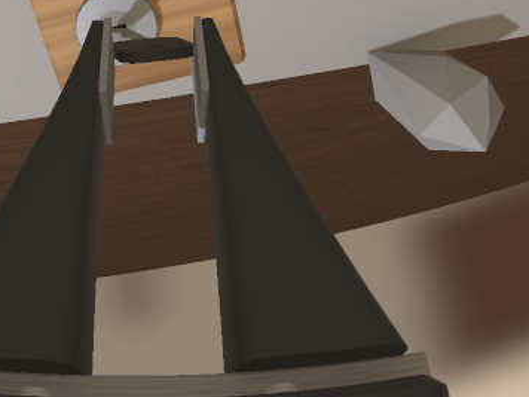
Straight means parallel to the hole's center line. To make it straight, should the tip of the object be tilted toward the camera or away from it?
The tip should be tilted 16° toward the camera.

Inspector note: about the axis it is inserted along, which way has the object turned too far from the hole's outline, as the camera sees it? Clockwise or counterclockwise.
clockwise

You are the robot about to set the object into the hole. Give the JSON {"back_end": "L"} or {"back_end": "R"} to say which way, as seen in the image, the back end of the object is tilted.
{"back_end": "R"}
